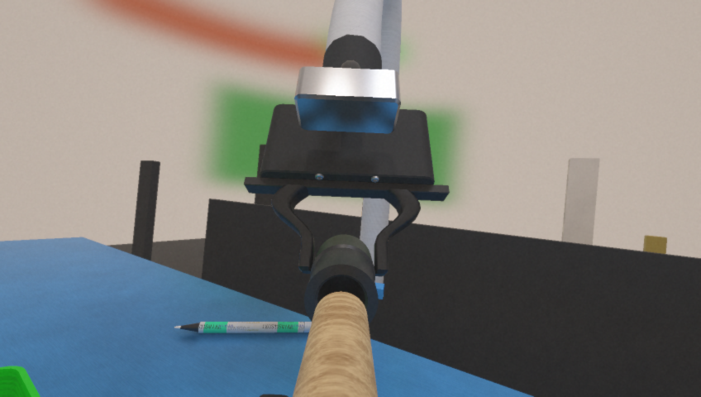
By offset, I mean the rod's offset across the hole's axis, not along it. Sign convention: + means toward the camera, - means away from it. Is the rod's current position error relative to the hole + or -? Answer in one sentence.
The error is -.
